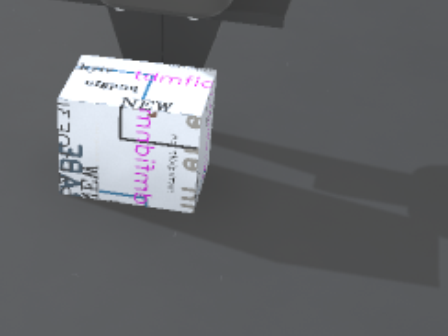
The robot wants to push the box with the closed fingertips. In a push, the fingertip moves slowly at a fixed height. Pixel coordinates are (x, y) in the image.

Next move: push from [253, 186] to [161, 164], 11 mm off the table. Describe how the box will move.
It slides along with almost no turn.
